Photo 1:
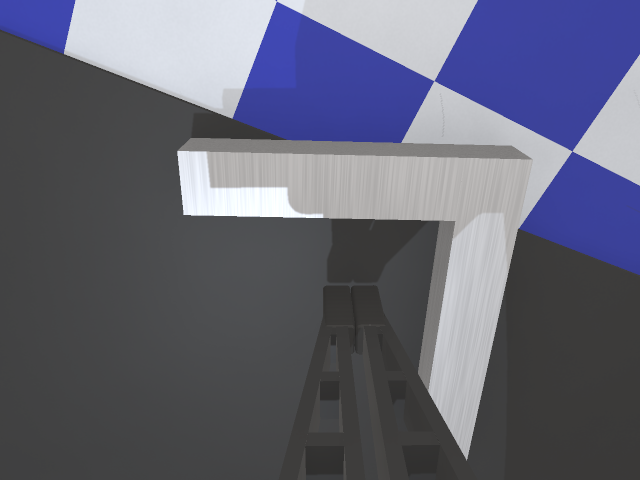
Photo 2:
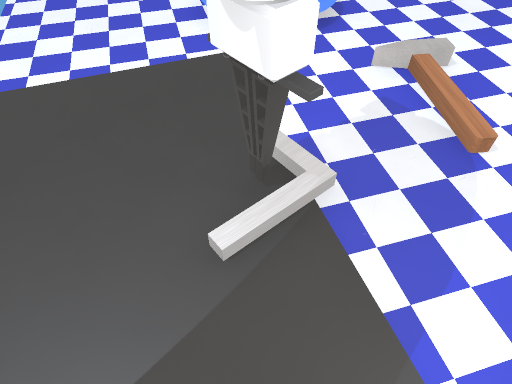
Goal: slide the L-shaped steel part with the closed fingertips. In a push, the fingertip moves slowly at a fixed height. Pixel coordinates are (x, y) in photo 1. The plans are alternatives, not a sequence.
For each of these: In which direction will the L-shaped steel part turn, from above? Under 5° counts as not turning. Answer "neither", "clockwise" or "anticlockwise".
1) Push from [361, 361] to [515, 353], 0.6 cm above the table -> anticlockwise
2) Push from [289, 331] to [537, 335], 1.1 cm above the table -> anticlockwise
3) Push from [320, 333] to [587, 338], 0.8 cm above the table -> anticlockwise
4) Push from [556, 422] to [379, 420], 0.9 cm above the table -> clockwise
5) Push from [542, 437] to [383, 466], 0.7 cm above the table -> clockwise
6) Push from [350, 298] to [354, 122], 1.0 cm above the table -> clockwise
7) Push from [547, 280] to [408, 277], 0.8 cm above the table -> neither
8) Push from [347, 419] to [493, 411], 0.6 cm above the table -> anticlockwise
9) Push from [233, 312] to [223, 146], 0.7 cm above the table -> clockwise
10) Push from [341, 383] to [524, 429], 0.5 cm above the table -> anticlockwise
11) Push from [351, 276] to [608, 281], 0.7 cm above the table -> neither
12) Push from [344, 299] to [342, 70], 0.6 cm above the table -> clockwise
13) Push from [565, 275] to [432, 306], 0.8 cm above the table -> clockwise
